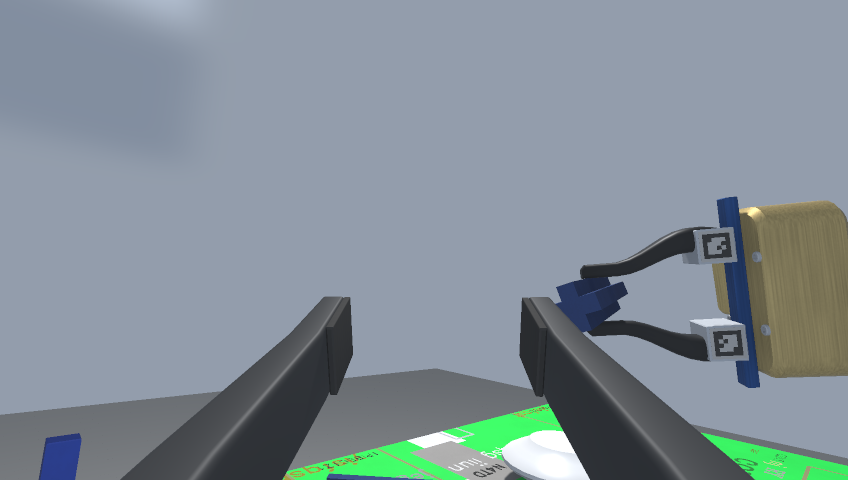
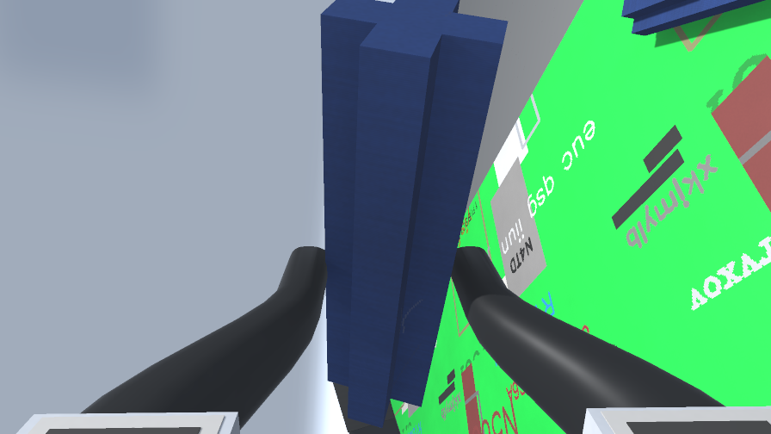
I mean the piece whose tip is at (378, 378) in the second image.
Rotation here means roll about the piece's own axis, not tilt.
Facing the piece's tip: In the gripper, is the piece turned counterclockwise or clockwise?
counterclockwise
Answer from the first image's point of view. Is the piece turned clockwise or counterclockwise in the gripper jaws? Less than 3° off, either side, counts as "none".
counterclockwise
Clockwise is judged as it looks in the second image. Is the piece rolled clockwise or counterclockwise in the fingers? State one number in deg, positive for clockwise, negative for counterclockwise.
16
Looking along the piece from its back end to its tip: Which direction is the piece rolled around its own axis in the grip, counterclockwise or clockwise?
clockwise
